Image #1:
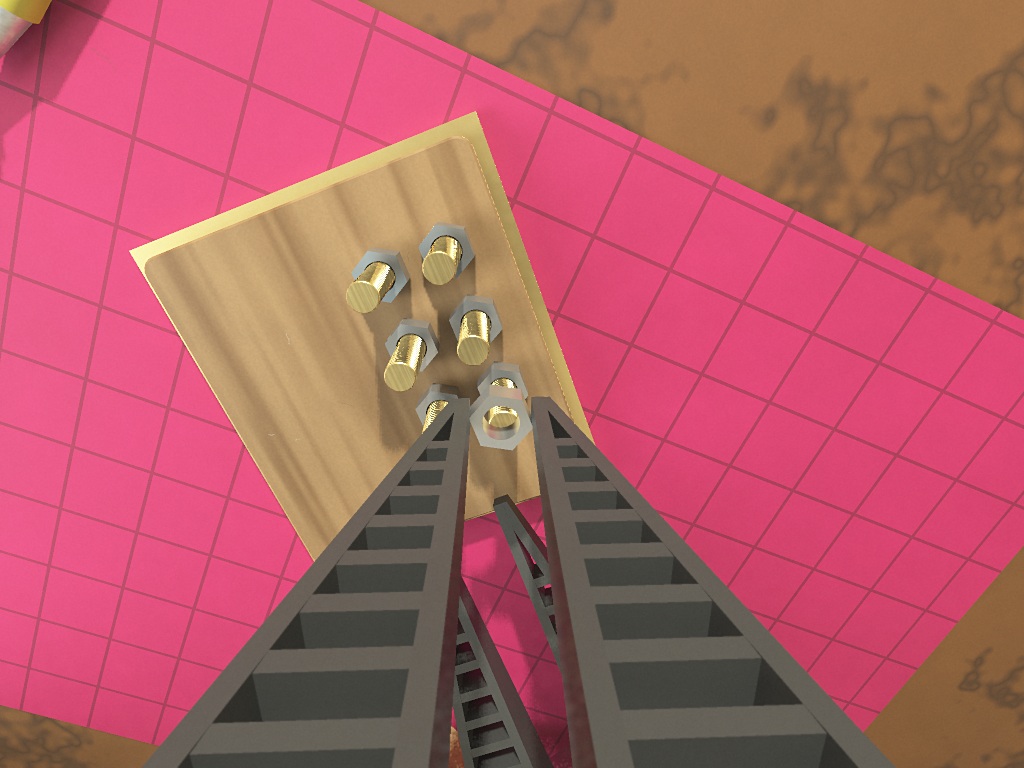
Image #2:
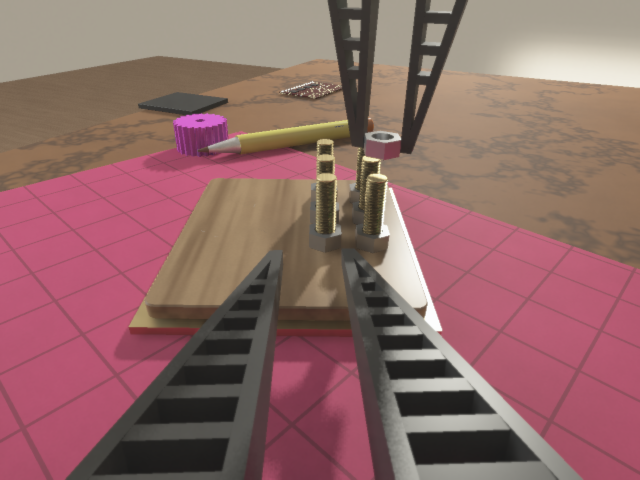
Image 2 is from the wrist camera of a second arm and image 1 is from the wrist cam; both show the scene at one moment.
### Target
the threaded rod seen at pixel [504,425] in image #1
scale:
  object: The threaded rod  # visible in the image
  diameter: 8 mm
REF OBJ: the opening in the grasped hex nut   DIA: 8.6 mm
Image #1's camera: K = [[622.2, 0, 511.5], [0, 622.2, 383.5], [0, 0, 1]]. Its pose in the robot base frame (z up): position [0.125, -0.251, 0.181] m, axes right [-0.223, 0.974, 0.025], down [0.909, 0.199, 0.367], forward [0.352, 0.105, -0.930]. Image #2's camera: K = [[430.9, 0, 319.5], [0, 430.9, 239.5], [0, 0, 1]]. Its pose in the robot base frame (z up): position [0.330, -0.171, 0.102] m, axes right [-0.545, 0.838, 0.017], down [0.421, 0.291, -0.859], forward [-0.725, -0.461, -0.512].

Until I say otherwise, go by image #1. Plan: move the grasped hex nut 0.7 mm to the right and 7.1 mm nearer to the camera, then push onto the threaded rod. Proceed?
No. That move goes the wrong way. Move the grasped hex nut 0.7 mm to the right and 7.1 mm further from the camera. Then guide it straight on.
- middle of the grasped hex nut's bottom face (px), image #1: (500, 411)
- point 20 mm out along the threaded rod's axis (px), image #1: (505, 464)
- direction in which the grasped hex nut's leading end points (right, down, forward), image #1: [-0.02, -0.37, 0.93]
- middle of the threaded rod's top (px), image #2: (377, 177)
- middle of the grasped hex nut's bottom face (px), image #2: (381, 153)
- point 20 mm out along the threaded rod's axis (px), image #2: (382, 125)
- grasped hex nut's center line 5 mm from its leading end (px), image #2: (382, 141)
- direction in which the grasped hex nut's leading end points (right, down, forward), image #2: [-0.01, 0.86, 0.51]
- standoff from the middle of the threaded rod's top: 7.0 mm
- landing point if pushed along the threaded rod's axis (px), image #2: (379, 170)
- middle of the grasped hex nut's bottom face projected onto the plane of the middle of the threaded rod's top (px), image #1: (500, 399)
